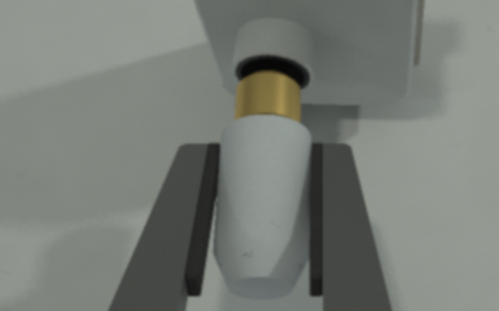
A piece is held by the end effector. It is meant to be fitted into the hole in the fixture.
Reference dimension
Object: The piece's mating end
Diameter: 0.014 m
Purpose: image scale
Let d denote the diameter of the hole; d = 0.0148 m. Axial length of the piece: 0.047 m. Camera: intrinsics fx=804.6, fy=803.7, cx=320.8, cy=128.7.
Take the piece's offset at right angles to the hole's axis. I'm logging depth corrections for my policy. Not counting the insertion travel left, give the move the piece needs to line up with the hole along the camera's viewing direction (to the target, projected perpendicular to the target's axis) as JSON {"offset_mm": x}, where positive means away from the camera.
{"offset_mm": 4}
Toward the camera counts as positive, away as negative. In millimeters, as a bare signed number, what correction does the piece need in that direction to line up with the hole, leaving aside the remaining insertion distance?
-4
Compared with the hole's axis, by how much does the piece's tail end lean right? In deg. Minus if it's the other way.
3.4
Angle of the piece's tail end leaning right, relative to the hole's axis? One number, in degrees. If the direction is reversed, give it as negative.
3.4
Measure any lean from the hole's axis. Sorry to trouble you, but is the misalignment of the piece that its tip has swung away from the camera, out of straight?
Yes
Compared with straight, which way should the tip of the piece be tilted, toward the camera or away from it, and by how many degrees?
Toward the camera, 4.1°
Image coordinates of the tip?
[268, 83]
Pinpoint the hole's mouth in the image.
[272, 75]
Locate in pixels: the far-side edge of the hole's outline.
[270, 91]
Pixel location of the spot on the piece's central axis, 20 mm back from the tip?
[265, 163]
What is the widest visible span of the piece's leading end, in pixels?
45
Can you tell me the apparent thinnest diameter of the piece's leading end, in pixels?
25
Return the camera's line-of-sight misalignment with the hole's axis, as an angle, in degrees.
58.8
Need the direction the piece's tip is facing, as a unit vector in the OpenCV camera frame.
[0.00, -0.85, 0.52]
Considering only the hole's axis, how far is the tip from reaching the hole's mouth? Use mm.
5 mm
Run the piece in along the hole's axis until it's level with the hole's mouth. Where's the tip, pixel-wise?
[270, 65]
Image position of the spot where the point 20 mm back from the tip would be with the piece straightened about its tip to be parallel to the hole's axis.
[259, 166]
